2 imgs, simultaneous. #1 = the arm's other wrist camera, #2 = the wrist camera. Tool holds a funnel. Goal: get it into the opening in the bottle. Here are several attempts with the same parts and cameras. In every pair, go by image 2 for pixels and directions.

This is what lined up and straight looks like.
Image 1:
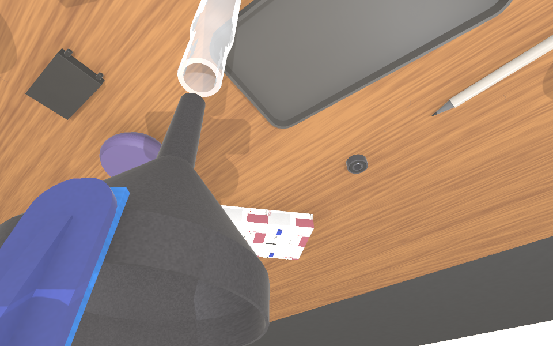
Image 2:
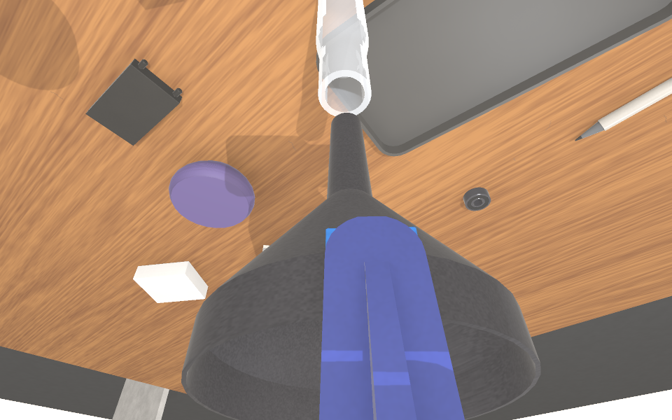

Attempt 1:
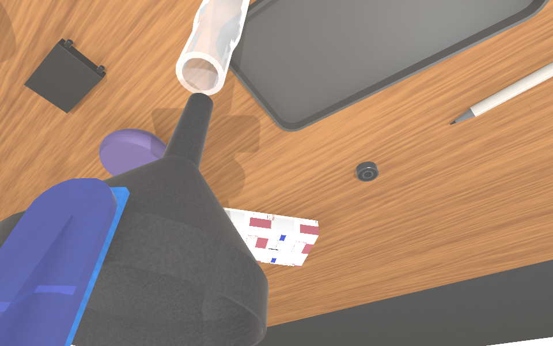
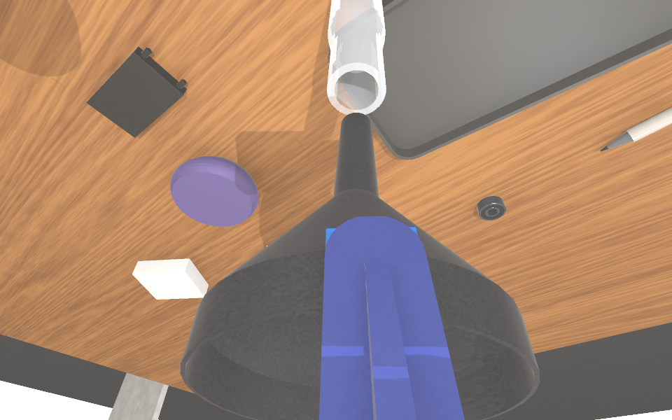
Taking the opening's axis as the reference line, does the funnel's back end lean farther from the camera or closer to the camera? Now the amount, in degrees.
0°
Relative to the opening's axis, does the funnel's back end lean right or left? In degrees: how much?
0°
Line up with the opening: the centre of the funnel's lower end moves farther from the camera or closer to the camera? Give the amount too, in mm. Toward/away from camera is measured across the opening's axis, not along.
8 mm closer
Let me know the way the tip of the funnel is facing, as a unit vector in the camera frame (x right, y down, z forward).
[0.04, -0.74, 0.67]

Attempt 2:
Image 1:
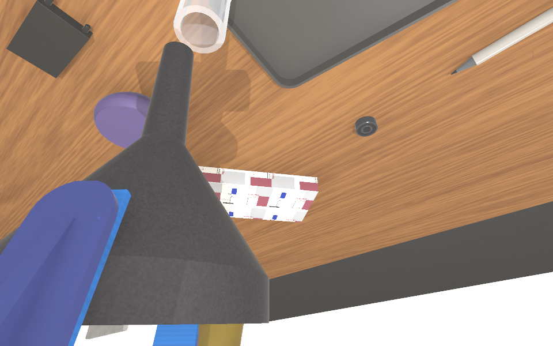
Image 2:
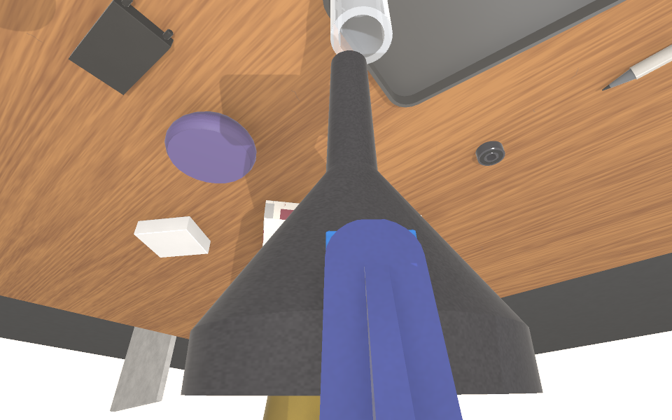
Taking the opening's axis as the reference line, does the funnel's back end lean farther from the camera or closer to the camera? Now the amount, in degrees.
9° farther
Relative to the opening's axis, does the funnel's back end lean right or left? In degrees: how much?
1° left
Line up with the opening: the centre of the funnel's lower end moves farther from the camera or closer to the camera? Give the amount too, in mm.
3 mm farther
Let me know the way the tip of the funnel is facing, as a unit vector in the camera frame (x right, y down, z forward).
[-0.01, -0.90, 0.43]

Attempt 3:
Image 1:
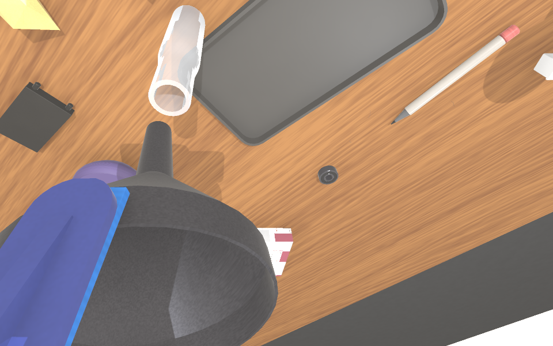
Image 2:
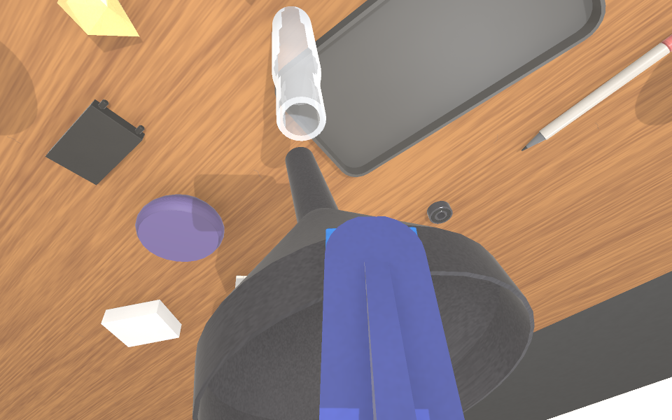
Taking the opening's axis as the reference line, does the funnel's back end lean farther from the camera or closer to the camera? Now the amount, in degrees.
5° closer
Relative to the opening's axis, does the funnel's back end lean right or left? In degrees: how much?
7° right
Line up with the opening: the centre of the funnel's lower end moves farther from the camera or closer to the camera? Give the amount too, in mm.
2 mm closer
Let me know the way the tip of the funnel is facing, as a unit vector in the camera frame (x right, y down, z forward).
[-0.24, -0.61, 0.76]

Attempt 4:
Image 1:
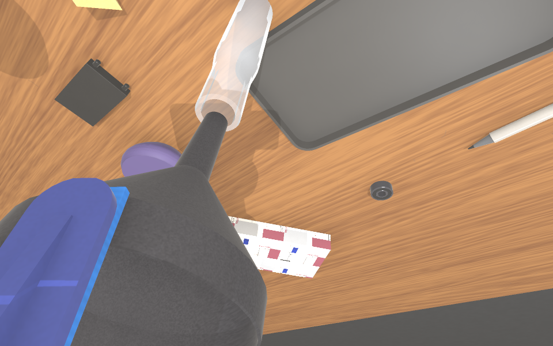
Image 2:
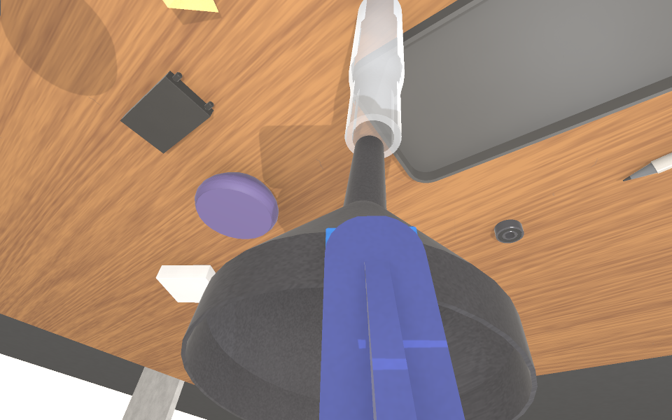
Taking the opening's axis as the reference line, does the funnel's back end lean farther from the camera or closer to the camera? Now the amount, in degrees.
7° closer
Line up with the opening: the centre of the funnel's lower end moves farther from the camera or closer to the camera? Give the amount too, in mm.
3 mm closer
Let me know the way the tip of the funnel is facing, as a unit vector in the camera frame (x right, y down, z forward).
[0.11, -0.66, 0.75]
